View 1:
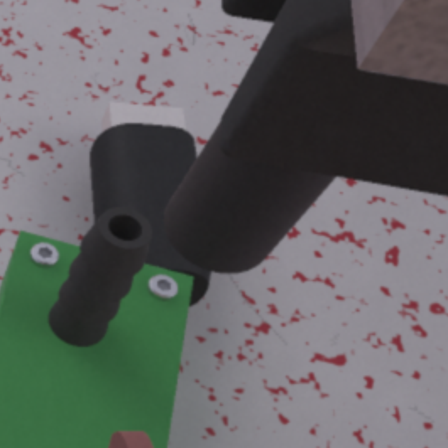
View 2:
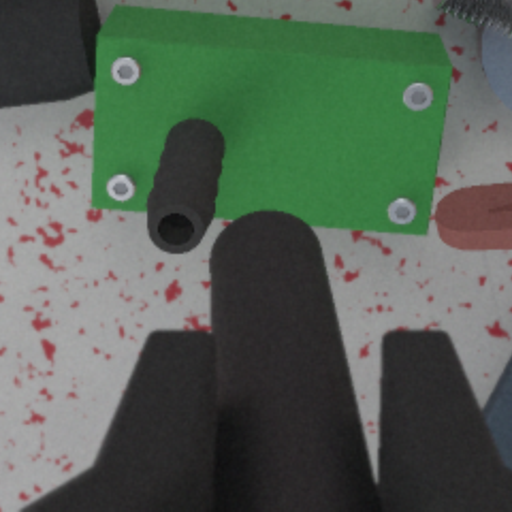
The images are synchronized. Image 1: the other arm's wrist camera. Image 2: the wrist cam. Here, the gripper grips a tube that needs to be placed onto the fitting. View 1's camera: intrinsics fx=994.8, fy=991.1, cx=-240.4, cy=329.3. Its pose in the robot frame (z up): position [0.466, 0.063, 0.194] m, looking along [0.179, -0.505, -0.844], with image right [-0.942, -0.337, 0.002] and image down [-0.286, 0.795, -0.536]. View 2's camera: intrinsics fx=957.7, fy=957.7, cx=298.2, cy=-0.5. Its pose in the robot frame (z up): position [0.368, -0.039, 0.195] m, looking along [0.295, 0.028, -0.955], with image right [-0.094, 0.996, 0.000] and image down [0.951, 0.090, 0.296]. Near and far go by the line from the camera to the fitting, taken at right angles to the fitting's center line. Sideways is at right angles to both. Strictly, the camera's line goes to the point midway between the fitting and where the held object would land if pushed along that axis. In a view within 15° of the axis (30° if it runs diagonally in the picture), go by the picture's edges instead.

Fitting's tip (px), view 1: (125, 227)
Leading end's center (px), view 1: (217, 228)
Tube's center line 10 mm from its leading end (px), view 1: (248, 186)
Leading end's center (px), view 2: (266, 259)
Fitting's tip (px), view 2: (175, 229)
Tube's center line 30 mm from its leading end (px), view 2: (286, 425)
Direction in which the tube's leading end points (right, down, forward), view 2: [-0.10, -0.28, 0.95]
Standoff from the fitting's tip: 19.4 mm
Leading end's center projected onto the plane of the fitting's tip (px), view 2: (270, 186)
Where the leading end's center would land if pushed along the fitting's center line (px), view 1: (167, 307)

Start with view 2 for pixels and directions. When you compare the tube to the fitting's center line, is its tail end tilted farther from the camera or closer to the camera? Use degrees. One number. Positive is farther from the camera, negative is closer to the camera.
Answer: -1.6

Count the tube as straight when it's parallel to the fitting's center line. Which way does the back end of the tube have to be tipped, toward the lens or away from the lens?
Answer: Away from the lens

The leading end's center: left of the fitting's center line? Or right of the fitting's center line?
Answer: Right

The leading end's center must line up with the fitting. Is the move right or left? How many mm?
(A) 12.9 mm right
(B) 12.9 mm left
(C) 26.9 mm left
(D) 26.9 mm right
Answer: B

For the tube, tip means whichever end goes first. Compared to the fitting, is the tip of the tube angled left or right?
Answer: Left.

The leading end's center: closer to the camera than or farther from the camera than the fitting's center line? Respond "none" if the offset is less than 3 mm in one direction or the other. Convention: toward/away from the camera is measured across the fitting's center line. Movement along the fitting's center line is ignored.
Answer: Closer

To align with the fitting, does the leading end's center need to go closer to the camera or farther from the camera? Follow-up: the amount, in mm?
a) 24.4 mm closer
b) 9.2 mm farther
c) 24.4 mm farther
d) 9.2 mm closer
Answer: b

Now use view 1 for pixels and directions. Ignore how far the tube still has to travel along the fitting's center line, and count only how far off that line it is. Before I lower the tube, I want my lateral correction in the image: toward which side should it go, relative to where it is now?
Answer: The left.

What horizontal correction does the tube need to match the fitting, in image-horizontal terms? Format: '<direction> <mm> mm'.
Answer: left 11.4 mm
